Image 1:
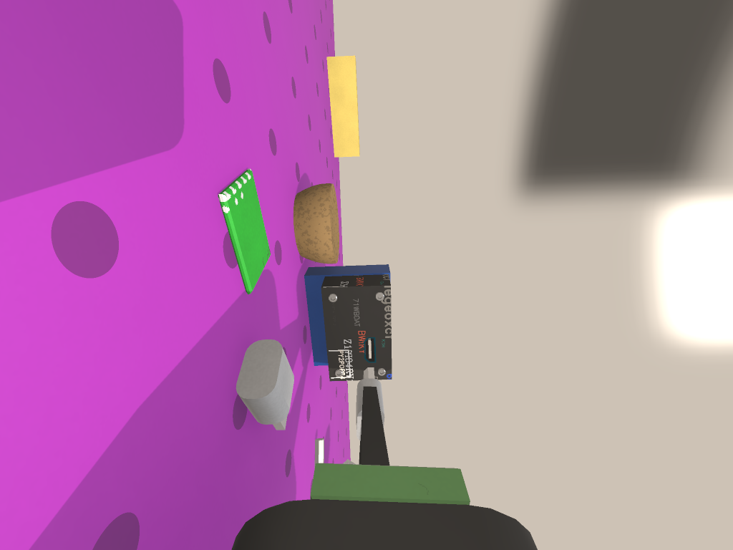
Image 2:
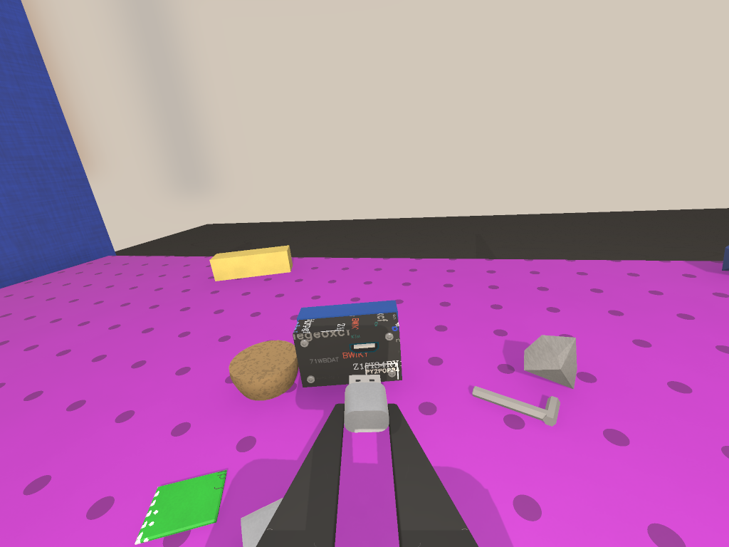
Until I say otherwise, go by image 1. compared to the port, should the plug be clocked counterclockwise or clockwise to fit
counterclockwise
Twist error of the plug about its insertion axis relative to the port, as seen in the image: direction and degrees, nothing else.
clockwise 5°
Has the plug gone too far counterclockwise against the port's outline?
No
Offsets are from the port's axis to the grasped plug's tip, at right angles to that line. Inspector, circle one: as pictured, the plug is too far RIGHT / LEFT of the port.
Left
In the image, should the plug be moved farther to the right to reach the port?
Yes
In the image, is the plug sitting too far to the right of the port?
No
